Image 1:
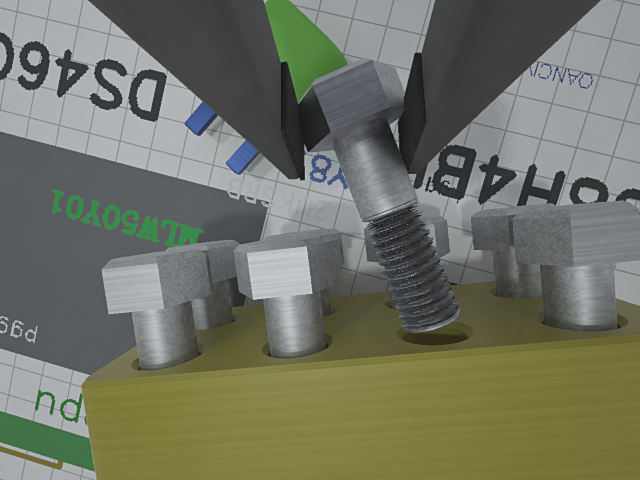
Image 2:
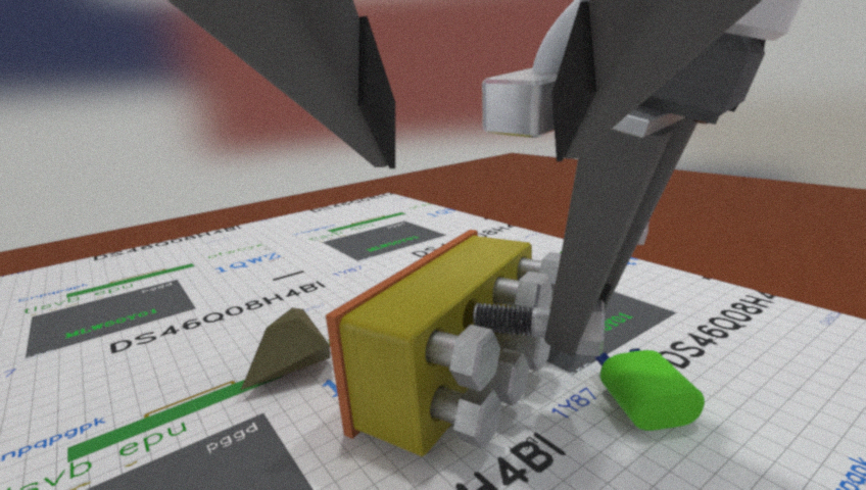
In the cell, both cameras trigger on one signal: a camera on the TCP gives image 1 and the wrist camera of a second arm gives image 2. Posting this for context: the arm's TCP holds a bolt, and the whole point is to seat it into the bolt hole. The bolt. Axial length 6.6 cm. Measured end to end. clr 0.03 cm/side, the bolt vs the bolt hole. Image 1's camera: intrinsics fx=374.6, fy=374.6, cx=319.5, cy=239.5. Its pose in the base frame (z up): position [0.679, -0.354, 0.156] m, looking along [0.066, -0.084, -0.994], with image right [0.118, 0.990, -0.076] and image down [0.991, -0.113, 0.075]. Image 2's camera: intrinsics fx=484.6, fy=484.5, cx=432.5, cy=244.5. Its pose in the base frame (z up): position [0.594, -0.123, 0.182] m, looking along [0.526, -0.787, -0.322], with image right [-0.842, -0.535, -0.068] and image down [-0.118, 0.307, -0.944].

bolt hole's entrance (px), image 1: (434, 331)
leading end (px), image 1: (432, 320)
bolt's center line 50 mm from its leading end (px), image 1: (363, 144)
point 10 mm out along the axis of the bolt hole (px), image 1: (430, 294)
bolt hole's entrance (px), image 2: (471, 315)
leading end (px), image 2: (476, 316)
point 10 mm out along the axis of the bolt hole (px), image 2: (487, 319)
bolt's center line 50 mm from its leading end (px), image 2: (570, 325)
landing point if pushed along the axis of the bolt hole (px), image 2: (471, 315)
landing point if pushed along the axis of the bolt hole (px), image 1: (433, 331)
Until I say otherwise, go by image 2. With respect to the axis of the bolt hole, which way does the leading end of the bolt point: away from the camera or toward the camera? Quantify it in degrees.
toward, 13°
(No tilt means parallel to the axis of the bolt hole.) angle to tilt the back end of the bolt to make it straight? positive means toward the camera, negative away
+13°
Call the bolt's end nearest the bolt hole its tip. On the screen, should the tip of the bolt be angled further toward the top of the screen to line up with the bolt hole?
Yes
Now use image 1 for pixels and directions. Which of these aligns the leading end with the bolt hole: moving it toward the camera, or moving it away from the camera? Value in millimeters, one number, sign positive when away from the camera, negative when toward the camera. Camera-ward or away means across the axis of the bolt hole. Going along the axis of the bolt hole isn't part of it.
-0.2
